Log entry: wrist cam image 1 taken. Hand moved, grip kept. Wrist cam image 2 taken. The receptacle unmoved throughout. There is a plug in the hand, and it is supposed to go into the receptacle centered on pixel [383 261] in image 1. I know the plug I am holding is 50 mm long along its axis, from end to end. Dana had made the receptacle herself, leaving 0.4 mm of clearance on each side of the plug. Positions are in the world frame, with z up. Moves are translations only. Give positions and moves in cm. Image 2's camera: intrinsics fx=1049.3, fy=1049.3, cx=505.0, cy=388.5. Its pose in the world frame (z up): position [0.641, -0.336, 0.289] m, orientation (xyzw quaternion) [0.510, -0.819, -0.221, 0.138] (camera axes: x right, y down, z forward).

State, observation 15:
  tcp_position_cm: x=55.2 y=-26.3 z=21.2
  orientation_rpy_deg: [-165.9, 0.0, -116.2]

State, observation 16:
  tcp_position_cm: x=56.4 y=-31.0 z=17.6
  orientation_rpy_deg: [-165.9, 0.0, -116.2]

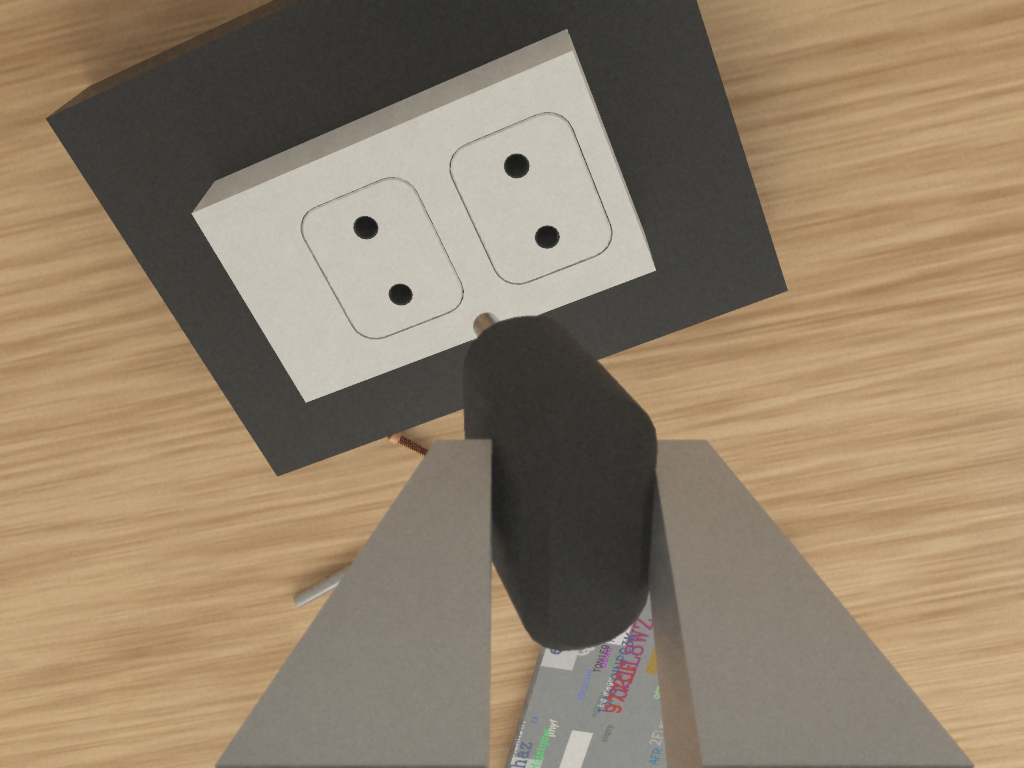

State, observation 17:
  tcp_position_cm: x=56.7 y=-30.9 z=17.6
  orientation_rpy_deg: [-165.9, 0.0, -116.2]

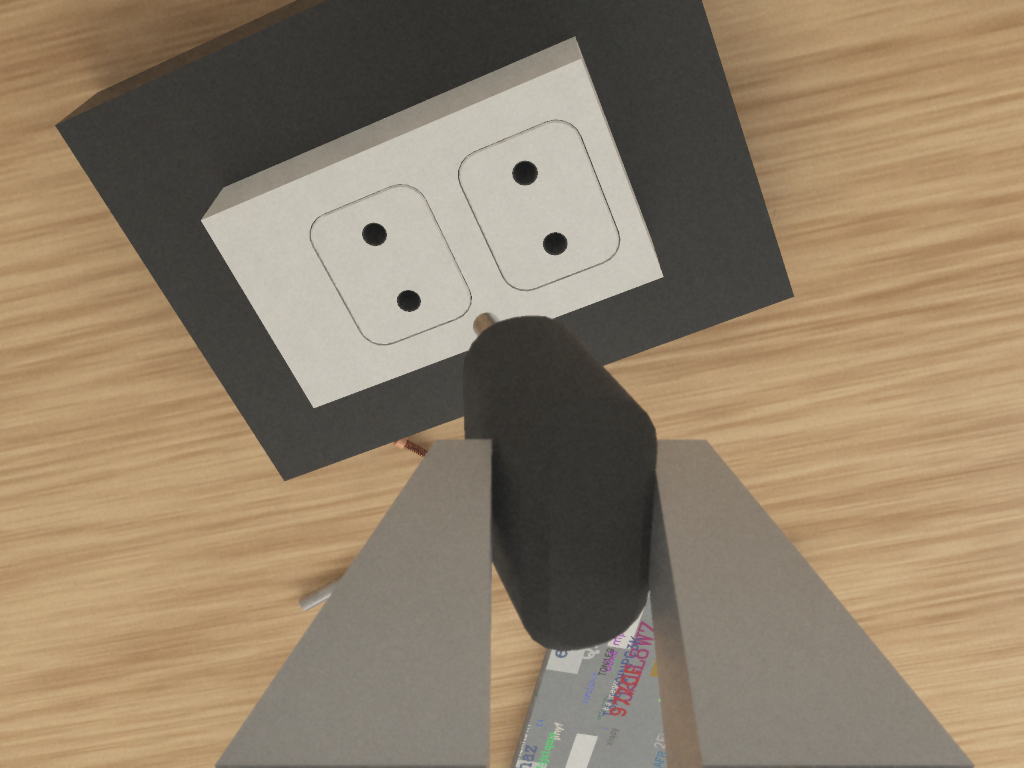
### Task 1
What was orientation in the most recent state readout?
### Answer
[-165.9, 0.0, -116.2]
